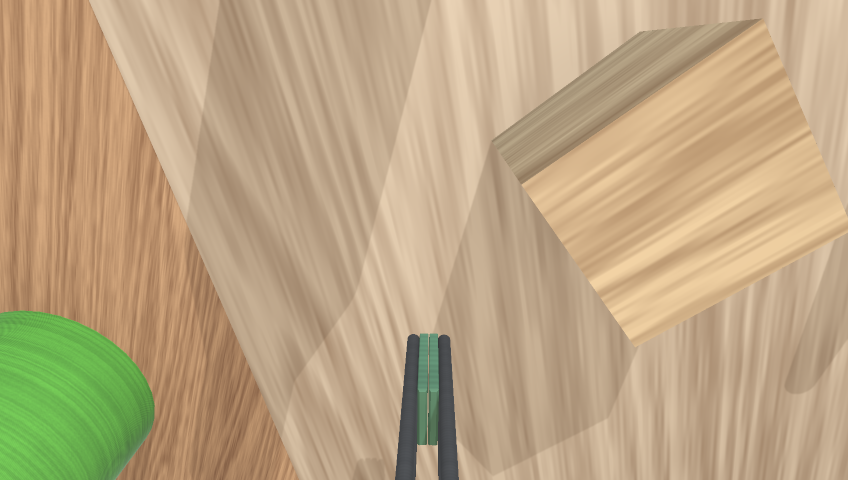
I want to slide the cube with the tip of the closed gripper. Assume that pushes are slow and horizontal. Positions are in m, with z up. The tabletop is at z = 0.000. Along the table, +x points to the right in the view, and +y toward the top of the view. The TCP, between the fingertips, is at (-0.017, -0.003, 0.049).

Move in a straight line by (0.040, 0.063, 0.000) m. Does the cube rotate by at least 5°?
Yes.

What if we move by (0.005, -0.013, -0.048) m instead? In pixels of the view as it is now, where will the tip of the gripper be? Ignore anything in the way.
(443, 306)

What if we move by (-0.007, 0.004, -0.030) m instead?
(409, 289)
